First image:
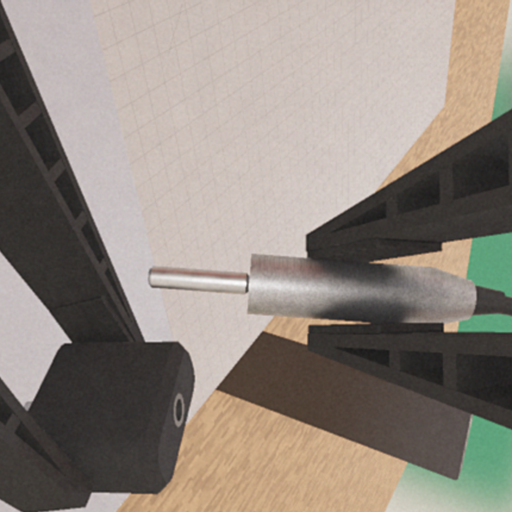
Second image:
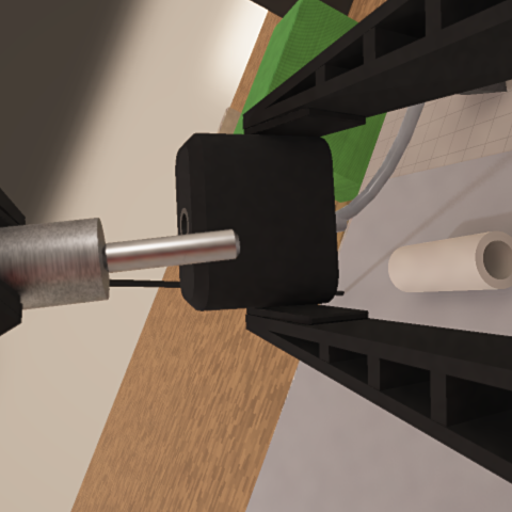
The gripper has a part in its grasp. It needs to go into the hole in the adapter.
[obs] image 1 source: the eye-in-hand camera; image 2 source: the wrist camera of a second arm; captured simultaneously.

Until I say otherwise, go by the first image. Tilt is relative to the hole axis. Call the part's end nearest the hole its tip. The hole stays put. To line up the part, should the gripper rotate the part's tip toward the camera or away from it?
Rotate the tip 11° away from the camera.
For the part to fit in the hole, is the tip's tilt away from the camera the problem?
No
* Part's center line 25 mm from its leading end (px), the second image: [49, 264]
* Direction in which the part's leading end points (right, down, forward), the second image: [0.99, -0.11, 0.09]
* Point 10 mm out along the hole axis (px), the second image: [132, 226]
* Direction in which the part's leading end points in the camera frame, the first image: [-1.00, -0.07, -0.03]
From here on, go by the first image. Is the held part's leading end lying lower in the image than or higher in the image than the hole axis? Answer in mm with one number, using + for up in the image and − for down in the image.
25.8
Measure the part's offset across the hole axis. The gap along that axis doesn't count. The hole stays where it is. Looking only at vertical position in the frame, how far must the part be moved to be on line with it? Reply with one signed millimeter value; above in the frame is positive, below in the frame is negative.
-25.8 mm
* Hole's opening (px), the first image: [178, 410]
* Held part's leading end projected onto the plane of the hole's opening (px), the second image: [240, 243]
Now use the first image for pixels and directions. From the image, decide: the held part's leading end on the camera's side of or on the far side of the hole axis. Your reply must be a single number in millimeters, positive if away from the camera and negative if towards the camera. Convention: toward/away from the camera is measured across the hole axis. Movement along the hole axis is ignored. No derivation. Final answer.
-18.3
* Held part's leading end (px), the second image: [237, 243]
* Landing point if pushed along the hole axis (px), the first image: [146, 276]
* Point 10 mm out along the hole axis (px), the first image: [225, 410]
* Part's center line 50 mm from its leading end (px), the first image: [424, 296]
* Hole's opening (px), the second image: [184, 225]
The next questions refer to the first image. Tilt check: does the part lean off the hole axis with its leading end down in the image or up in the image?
Up
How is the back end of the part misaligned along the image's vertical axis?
Tilted down
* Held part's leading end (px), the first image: [149, 276]
